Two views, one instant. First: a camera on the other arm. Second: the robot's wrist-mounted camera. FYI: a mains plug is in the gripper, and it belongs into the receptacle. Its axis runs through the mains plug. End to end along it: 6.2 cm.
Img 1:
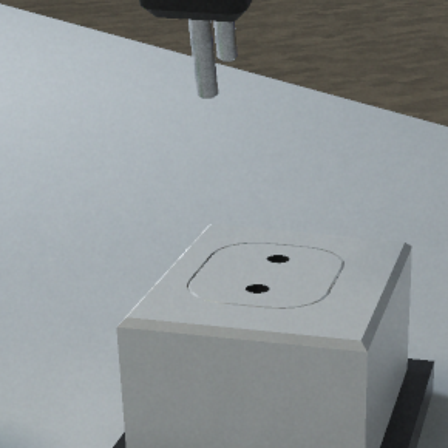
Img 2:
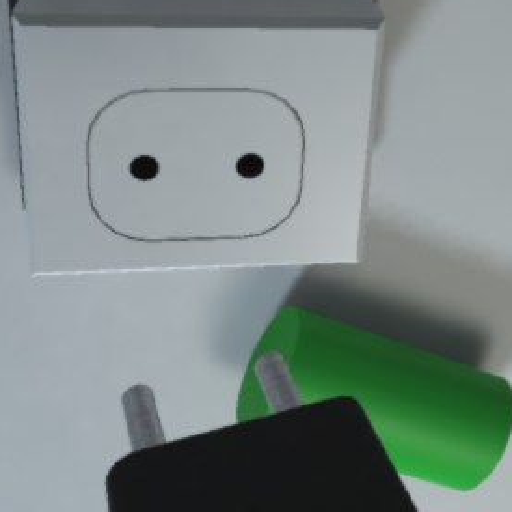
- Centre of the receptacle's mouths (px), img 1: (268, 273)
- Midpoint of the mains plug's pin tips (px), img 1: (218, 76)
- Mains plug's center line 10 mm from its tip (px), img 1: (213, 30)
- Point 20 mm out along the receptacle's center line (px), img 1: (266, 187)
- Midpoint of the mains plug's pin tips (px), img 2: (203, 377)
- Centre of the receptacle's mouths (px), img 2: (198, 166)
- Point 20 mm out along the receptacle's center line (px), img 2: (201, 227)
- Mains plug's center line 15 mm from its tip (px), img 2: (231, 457)
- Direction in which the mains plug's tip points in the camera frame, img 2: [-0.36, -0.38, 0.85]
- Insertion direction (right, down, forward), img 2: [-0.17, -0.38, 0.91]
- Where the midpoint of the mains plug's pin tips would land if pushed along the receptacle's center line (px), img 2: (196, 214)
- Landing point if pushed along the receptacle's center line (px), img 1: (224, 268)

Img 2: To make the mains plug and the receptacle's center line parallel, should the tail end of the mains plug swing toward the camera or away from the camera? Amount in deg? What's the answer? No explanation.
1° toward

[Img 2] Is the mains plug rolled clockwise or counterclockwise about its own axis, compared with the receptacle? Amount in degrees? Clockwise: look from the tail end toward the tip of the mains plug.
3° counterclockwise

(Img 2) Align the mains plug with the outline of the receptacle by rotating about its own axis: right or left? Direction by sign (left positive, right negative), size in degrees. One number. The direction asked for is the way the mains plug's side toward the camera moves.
-3

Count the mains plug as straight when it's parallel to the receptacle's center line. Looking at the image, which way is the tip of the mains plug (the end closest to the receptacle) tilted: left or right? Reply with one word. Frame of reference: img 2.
left

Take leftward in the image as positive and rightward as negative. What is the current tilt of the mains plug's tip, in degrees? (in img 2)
12°

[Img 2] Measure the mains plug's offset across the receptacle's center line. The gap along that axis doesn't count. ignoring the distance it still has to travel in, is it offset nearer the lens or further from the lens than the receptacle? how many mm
further from the lens, 10 mm

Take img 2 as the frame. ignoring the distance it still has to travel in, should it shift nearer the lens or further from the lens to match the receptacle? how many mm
nearer the lens, 10 mm

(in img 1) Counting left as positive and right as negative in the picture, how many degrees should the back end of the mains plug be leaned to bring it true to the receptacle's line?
-3°
